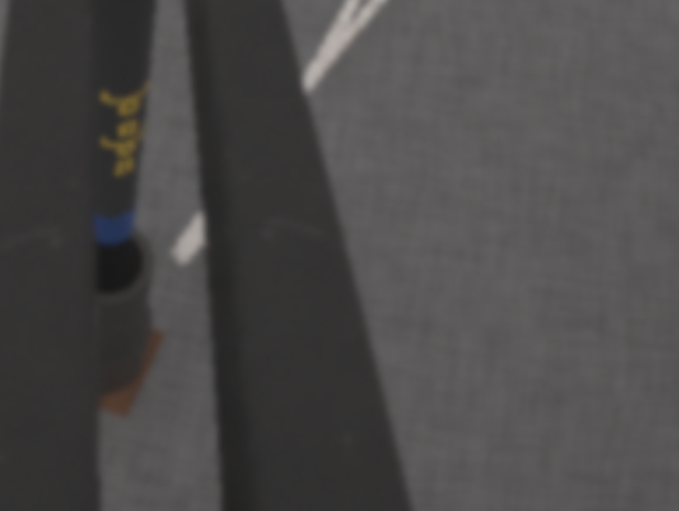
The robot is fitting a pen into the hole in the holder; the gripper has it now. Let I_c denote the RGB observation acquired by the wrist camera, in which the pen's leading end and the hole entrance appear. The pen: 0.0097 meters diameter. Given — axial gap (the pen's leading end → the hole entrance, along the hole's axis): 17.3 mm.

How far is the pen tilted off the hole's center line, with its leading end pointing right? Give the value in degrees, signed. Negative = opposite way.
0
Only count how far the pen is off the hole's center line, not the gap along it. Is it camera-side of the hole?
No.
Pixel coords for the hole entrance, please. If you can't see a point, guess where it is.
[108, 260]
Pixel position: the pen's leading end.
[110, 223]
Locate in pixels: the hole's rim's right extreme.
[144, 262]
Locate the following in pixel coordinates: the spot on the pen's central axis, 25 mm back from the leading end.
[113, 168]
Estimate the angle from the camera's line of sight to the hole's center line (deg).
21
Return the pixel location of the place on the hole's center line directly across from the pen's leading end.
[110, 230]
